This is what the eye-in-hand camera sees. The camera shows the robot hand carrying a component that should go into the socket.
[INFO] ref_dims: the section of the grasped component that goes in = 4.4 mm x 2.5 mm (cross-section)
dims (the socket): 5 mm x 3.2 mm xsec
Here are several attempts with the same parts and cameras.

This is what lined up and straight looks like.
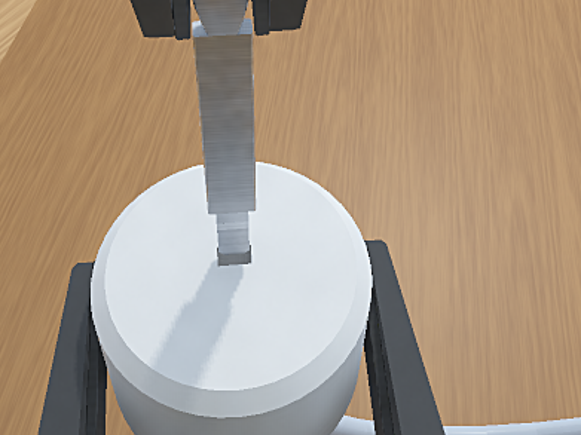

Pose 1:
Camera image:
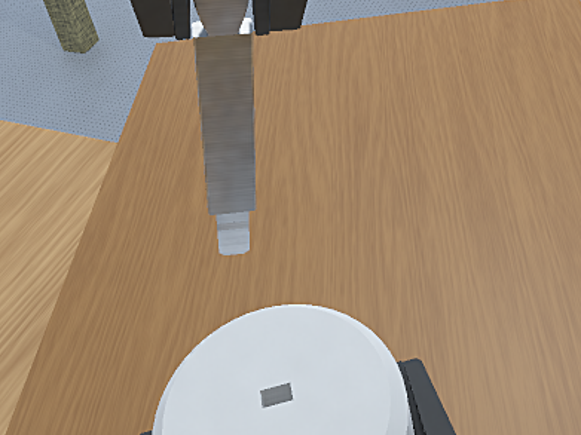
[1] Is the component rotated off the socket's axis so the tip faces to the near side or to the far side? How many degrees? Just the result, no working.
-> 15° to the far side
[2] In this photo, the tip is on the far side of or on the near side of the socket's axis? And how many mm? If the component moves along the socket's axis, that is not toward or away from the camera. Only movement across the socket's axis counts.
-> 4.0 mm to the far side
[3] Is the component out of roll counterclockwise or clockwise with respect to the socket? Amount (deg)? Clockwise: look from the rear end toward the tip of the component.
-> 2° clockwise
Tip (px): (234, 249)

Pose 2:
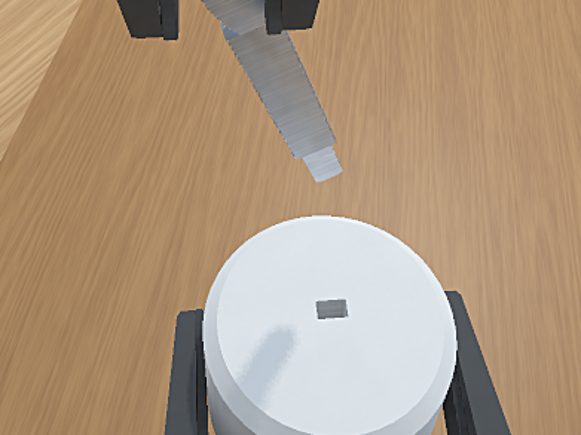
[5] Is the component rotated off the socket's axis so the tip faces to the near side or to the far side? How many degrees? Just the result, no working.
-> 17° to the far side
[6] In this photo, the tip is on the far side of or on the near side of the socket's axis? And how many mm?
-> 10.4 mm to the far side
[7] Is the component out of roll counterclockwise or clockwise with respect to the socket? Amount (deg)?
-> 12° counterclockwise
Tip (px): (328, 173)

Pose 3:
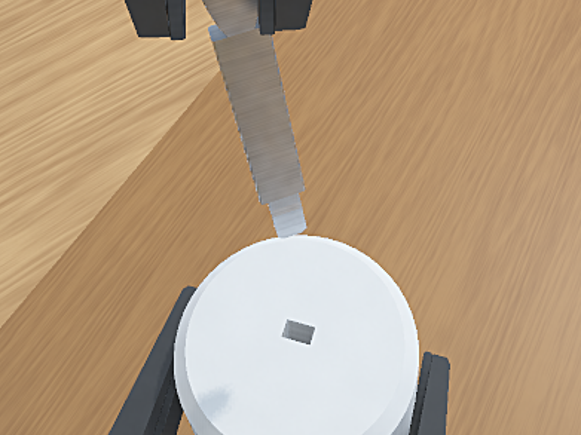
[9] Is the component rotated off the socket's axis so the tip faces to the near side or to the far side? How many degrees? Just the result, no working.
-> 1° to the far side
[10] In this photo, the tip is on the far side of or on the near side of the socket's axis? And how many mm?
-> 3.4 mm to the far side
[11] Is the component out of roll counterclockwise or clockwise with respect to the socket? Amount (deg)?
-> 34° counterclockwise
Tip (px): (291, 231)

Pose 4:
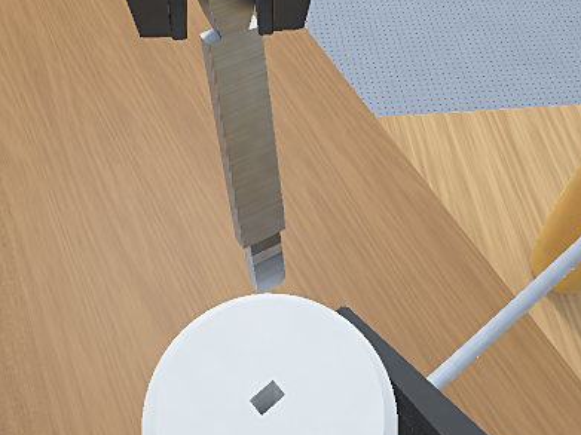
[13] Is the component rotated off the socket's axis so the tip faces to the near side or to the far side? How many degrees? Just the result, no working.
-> 8° to the near side
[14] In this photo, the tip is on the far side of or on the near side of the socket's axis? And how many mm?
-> 3.0 mm to the far side
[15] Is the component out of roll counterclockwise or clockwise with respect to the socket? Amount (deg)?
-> 12° clockwise
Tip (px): (268, 285)

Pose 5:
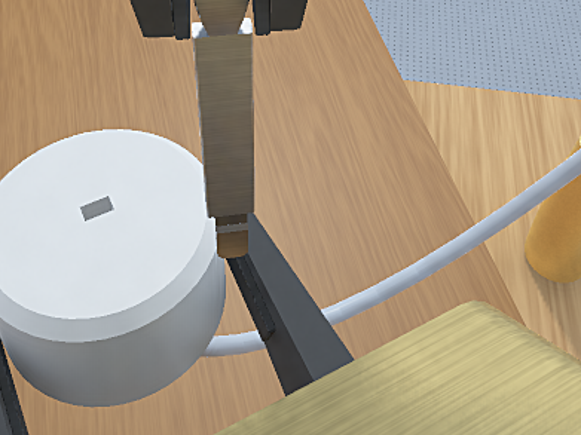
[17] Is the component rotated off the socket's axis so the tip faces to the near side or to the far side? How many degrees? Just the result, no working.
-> 0°
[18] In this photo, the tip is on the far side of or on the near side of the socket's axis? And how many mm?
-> 20.0 mm to the near side
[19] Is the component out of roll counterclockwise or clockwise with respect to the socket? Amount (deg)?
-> 19° clockwise
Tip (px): (232, 252)

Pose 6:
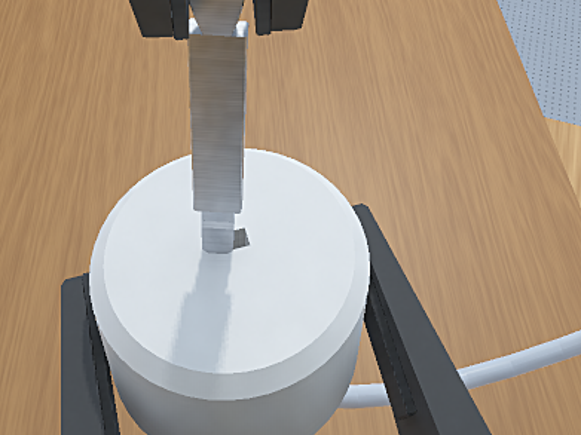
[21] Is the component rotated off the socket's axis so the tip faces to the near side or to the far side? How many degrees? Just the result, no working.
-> 0°
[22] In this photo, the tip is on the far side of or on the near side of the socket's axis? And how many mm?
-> 1.3 mm to the near side
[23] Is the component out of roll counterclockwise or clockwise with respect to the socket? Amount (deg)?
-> 19° clockwise
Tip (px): (218, 248)
